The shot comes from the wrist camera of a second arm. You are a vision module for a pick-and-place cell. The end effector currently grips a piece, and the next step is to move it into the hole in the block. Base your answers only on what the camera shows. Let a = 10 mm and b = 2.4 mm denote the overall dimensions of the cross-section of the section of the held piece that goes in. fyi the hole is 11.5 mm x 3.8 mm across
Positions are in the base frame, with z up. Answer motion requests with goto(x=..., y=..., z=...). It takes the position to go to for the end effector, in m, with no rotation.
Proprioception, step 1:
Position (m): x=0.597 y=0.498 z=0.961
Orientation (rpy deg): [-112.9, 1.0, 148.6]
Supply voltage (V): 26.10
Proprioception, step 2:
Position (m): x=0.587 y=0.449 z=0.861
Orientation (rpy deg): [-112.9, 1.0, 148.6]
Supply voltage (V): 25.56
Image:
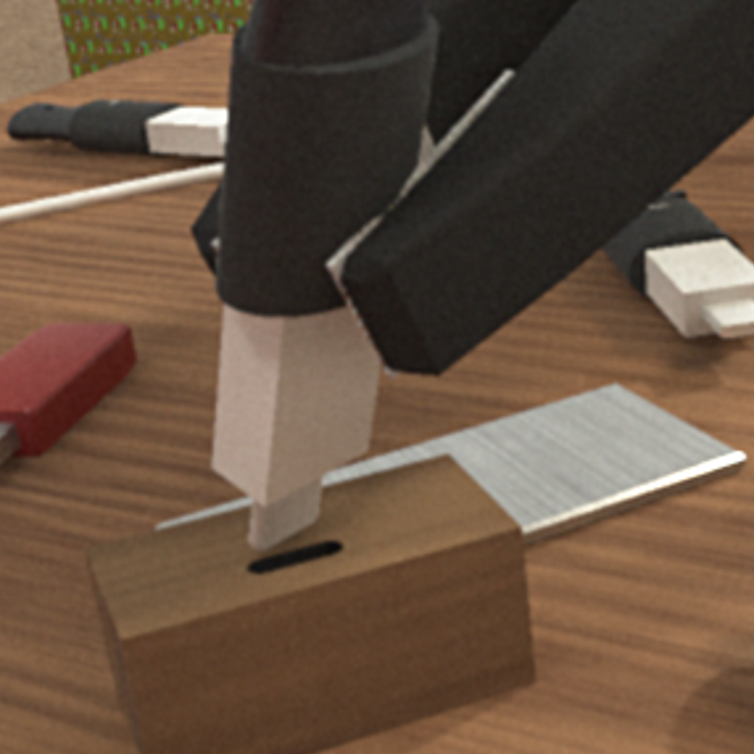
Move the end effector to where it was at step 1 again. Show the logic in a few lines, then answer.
Now at x=0.587 y=0.449 z=0.861
Move by x=0.010 y=0.049 z=0.100
x: 0.587 + 0.010 = 0.597
y: 0.449 + 0.049 = 0.498
z: 0.861 + 0.100 = 0.961
Answer: goto(x=0.597, y=0.498, z=0.961)

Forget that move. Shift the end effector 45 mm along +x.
goto(x=0.632, y=0.449, z=0.861)

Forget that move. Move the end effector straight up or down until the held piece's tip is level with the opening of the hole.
goto(x=0.587, y=0.449, z=0.859)
